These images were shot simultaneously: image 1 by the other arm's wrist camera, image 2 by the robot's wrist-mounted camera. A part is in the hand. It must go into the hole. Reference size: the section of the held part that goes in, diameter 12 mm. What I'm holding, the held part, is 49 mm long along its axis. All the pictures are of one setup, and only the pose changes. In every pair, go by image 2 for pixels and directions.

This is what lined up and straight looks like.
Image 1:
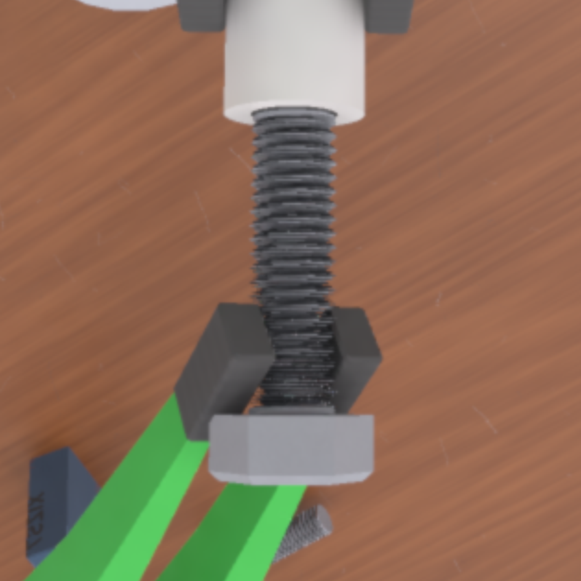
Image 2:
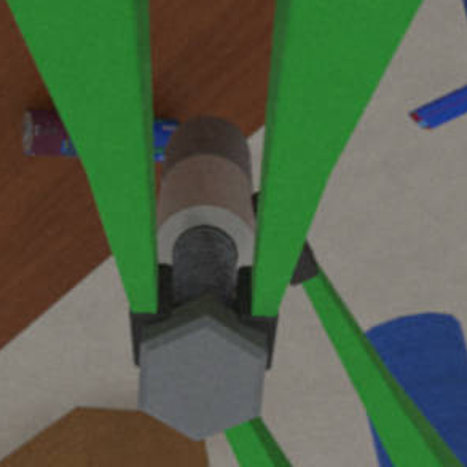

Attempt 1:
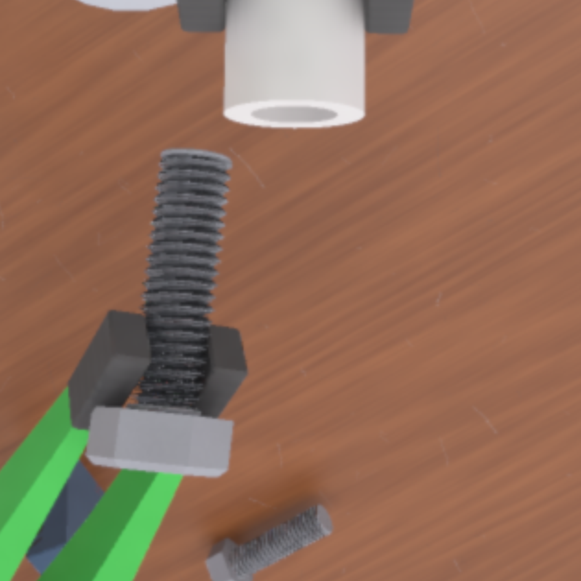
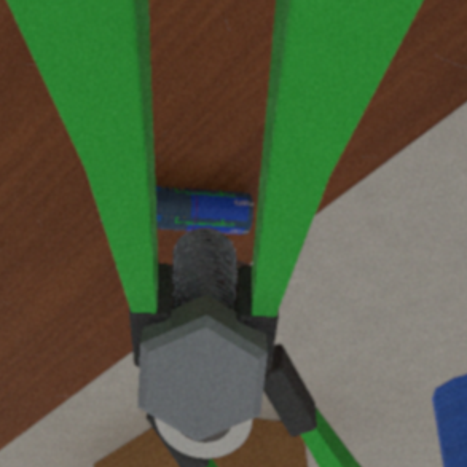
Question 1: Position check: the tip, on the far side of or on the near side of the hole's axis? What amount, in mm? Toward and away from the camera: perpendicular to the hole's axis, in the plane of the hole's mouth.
34.0 mm to the near side
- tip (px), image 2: (204, 256)
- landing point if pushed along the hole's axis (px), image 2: (205, 254)
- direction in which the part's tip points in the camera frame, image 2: [0.00, -0.50, 0.87]

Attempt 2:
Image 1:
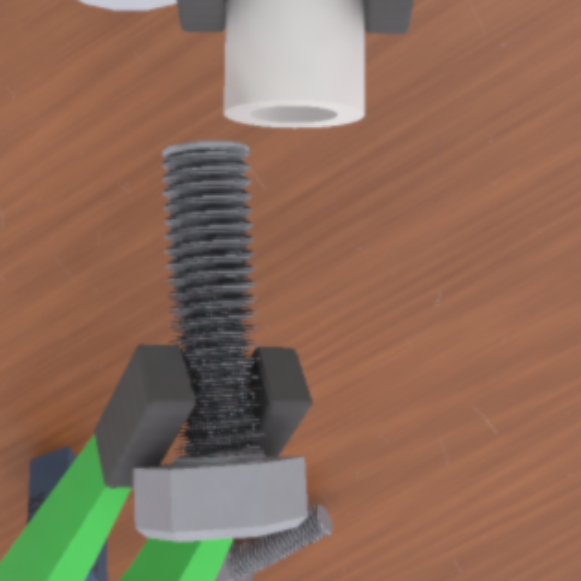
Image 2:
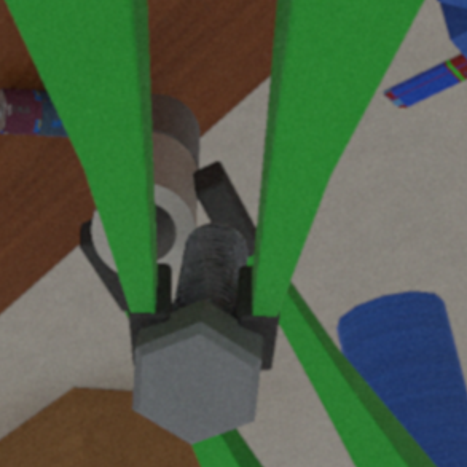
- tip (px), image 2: (216, 250)
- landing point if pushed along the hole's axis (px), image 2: (216, 237)
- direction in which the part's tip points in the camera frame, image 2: [0.06, -0.53, 0.84]

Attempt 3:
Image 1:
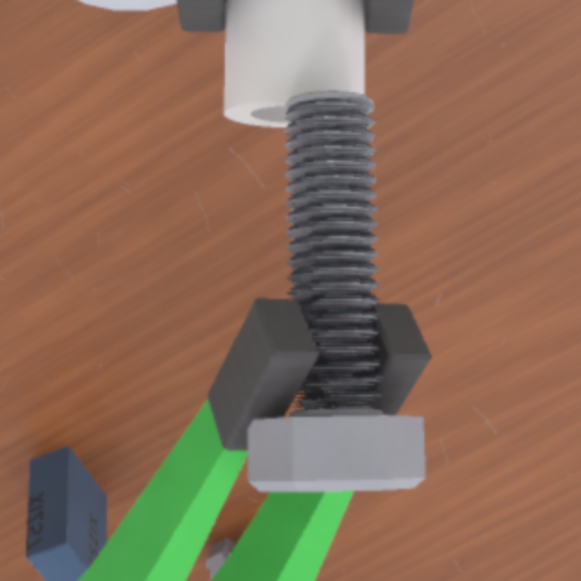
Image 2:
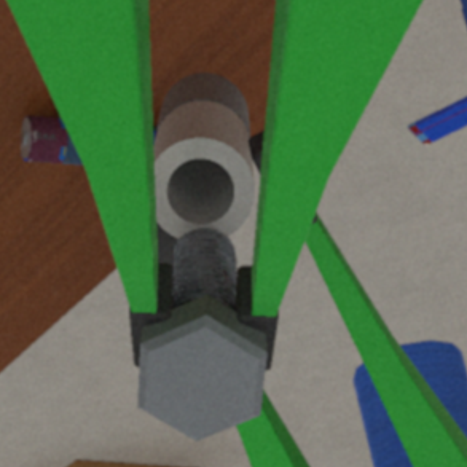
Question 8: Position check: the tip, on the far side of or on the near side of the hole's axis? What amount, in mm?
12.0 mm to the far side
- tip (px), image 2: (204, 256)
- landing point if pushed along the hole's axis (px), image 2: (204, 255)
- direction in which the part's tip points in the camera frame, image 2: [0.00, -0.50, 0.87]

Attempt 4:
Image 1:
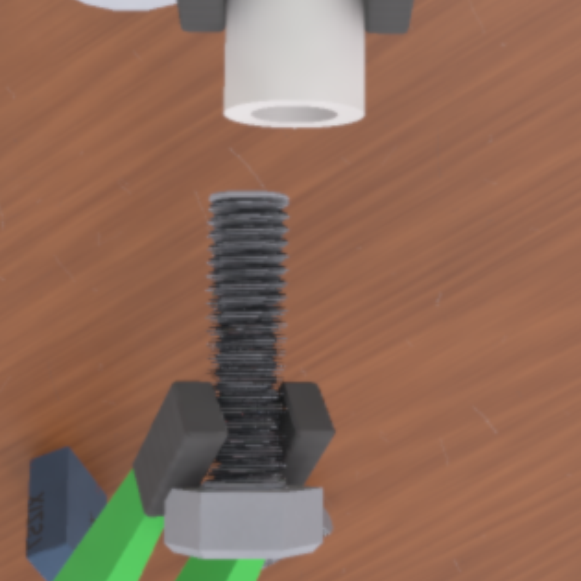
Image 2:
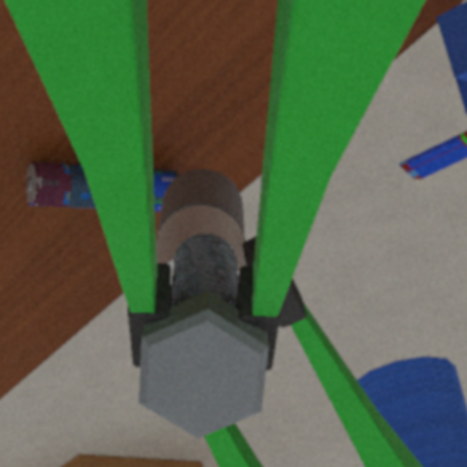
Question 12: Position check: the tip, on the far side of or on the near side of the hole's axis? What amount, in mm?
11.7 mm to the near side
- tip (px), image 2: (205, 262)
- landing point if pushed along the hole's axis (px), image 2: (206, 243)
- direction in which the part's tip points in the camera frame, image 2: [0.00, -0.46, 0.89]

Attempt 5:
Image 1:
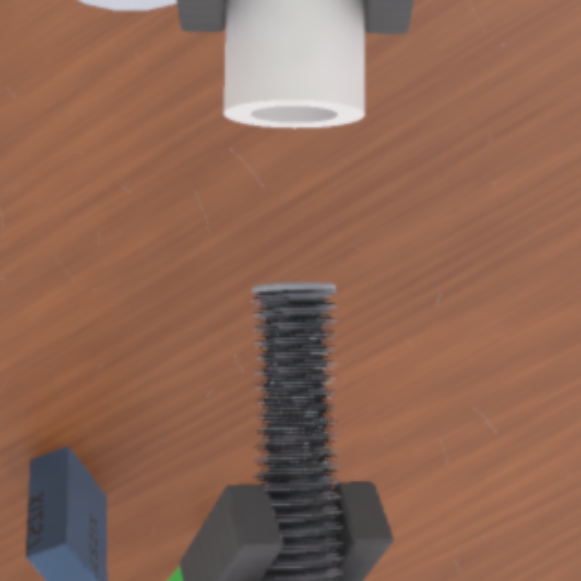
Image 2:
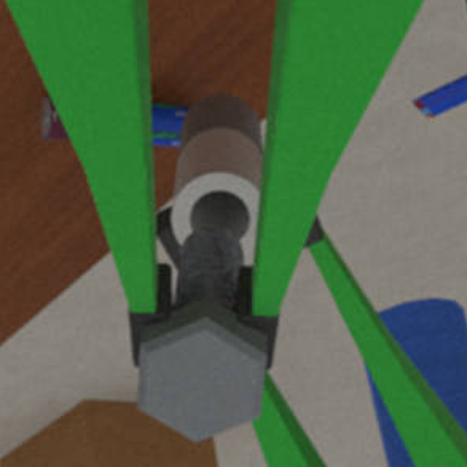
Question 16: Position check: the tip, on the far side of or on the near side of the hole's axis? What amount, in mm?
2.1 mm to the near side
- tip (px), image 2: (212, 254)
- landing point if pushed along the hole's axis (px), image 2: (213, 209)
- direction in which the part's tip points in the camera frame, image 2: [0.03, -0.51, 0.86]
